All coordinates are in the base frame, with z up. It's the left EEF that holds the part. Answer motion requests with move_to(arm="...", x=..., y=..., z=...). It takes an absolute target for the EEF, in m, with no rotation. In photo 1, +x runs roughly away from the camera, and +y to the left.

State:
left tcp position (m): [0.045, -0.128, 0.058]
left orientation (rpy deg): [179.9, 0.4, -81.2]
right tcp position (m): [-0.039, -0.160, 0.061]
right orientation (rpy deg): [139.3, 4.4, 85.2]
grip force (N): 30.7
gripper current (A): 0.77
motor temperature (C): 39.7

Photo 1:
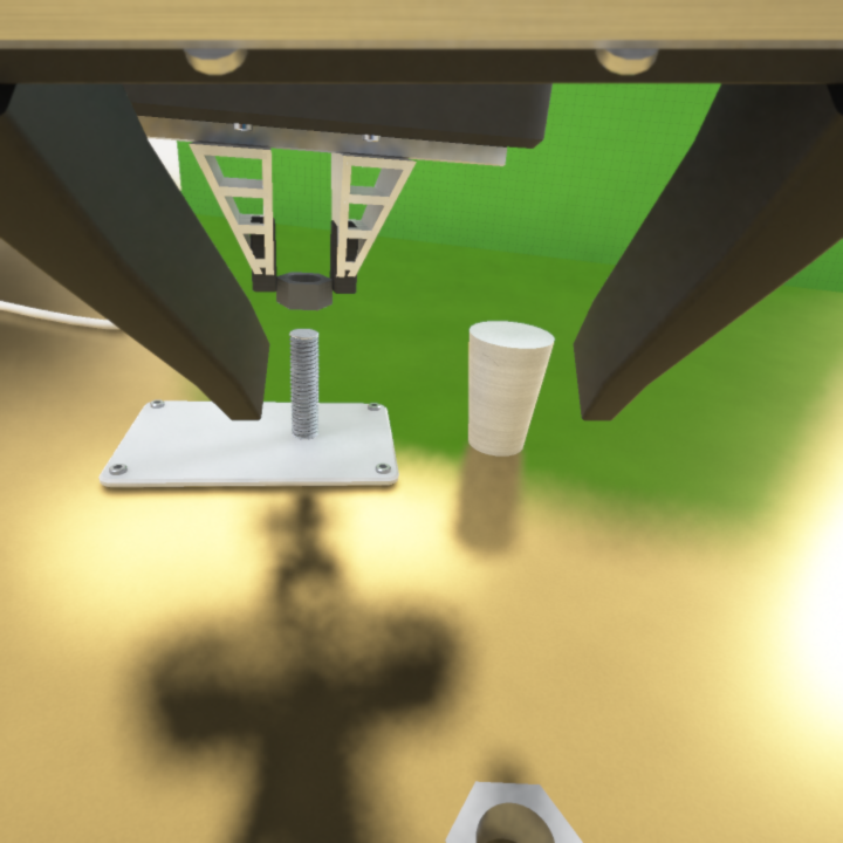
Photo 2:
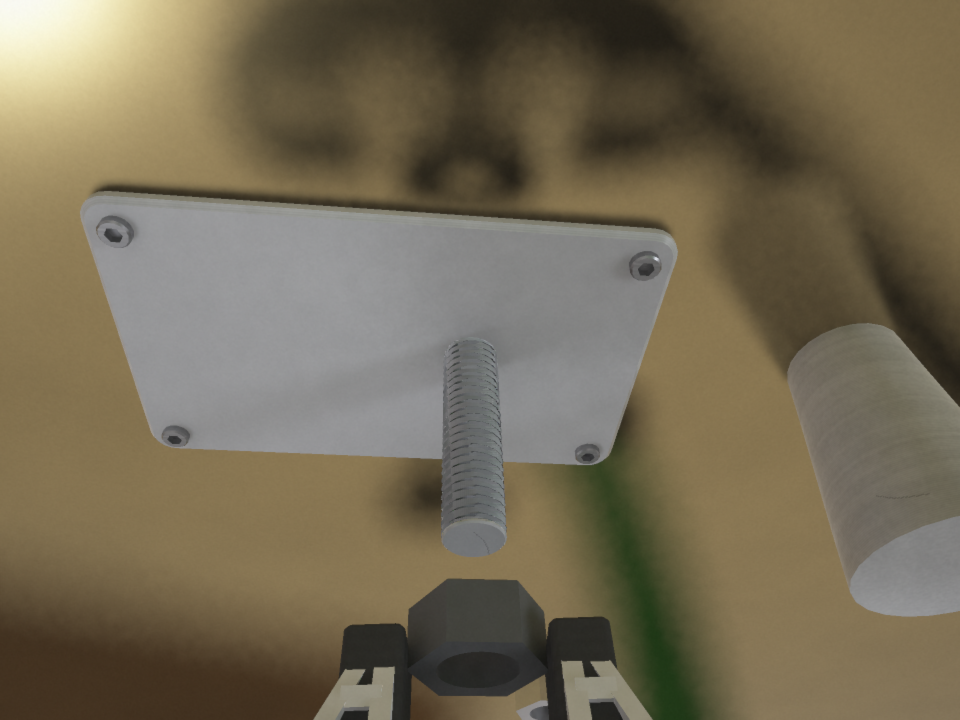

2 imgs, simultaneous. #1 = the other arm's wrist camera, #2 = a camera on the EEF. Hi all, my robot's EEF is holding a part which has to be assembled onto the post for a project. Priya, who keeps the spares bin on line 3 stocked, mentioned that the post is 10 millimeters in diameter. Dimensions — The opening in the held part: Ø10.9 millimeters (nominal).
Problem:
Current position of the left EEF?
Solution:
[0.045, -0.128, 0.058]

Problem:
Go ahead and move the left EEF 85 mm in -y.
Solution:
move_to(arm="left", x=0.045, y=-0.213, z=0.058)
